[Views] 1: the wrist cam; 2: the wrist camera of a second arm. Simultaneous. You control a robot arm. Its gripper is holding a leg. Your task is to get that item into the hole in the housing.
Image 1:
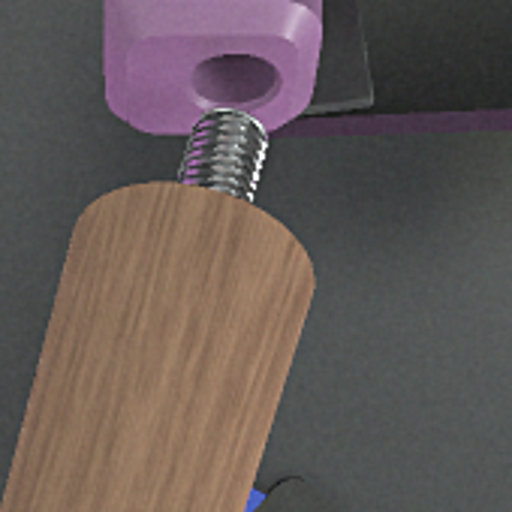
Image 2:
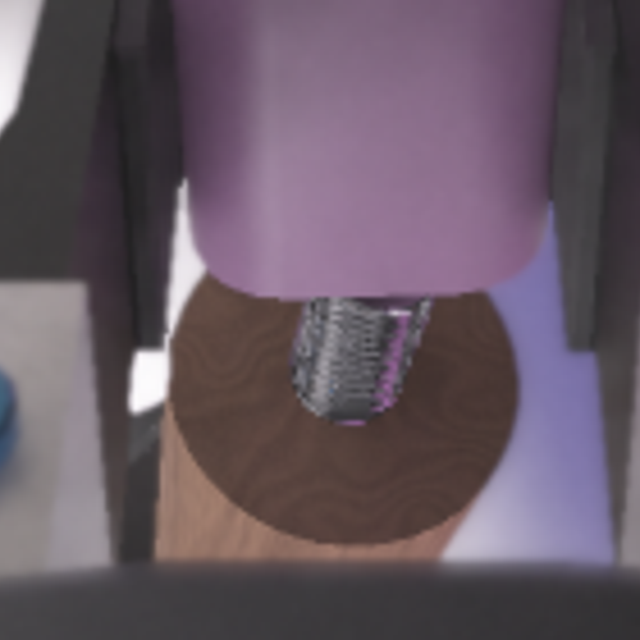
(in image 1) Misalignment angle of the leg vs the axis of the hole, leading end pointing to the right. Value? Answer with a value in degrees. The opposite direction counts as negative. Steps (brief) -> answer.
Leading end at [230, 132]
30 mm back along its center line: [161, 371]
If it were straight, that would be at [229, 399]
The difference has a component of 67.9 px to the left
At about 10.42 px/mm, that's 67.9 / 10.42 = 6.5 mm
Its rear end leans asin(6.5 / 30) = 13° that way, so its leading end points to the right
So: 13
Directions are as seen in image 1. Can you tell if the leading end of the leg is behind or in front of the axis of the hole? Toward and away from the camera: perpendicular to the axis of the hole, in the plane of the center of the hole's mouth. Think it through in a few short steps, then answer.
Image 1: leading end at [230, 132], hole at [232, 84]
Image 2: leading end at [383, 256], hole at [360, 209]
Let g be the gap along the axis, d the offset away from image 1's camera, and s the offset to the right in image 1
s ≈ -0.2 mm
In image 1 it looks 4.6 mm out along the axis: 0.82 g + 0.58 d = 4.6
In image 2 it looks 1.4 mm across the axis (right is positive): 1.0 d - 0.01 s = 1.4
Solving: g = 4.6 mm, d = 1.4 mm
So: Behind
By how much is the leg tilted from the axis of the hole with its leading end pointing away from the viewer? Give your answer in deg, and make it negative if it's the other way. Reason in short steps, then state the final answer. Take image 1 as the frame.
If it were straight, the leg would be seen about 56° from end-on
It's seen about 49° from end-on
Its rear end leans 56 - 49 = 7° toward the viewer, so its leading end points away from the viewer
So: 7
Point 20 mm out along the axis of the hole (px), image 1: [232, 257]
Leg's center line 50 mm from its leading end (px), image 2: [289, 544]
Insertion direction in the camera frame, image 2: [0.00, -0.74, -0.67]
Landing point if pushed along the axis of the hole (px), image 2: [383, 206]
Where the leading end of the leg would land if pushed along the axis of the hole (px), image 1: [230, 92]
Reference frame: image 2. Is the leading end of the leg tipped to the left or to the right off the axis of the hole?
Right
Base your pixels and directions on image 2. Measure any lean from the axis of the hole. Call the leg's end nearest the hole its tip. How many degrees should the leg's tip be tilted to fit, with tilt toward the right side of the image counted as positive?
-8°
